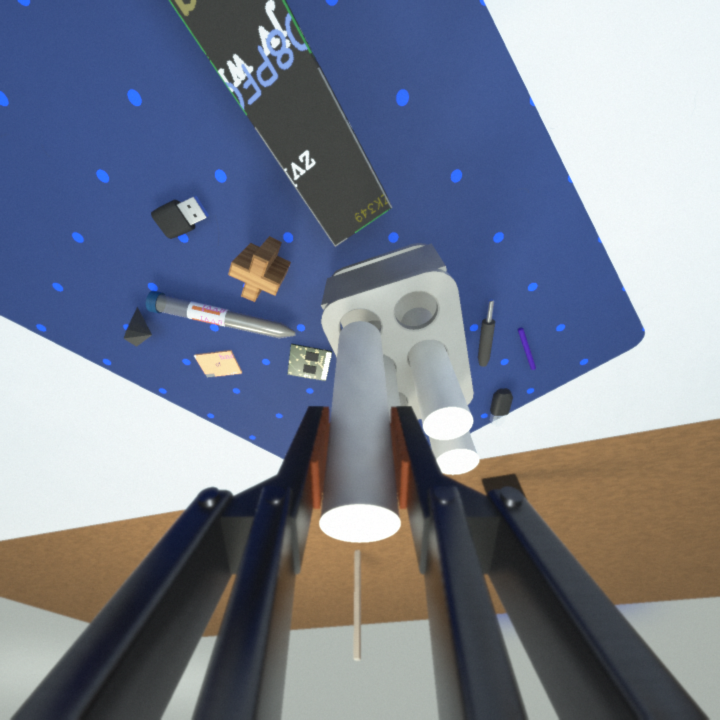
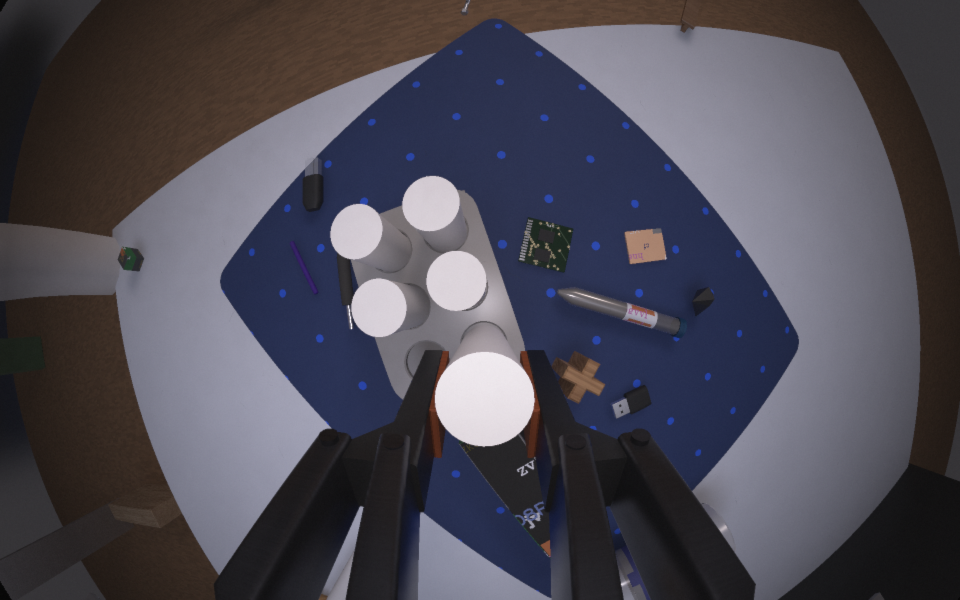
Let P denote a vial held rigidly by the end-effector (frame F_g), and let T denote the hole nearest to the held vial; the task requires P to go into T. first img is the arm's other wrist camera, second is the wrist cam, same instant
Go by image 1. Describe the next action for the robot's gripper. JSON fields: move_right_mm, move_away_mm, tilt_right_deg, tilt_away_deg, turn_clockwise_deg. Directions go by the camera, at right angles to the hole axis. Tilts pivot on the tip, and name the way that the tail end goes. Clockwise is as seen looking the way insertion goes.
{"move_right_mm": 0.4, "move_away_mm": 0.2, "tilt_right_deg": 0, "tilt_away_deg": 0, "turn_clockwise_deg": 0}
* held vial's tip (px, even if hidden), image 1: [360, 338]
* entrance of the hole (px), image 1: [360, 328]
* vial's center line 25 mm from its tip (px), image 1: [360, 366]
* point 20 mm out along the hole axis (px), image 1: [360, 347]
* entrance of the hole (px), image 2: [483, 344]
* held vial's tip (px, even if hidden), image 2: [484, 347]
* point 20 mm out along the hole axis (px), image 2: [483, 349]
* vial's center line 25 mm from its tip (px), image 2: [484, 354]
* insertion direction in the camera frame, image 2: [0.00, 0.02, 1.00]
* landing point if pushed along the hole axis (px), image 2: [484, 345]
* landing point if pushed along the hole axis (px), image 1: [360, 328]
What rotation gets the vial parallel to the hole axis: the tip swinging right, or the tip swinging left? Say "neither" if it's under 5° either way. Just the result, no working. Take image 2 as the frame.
neither
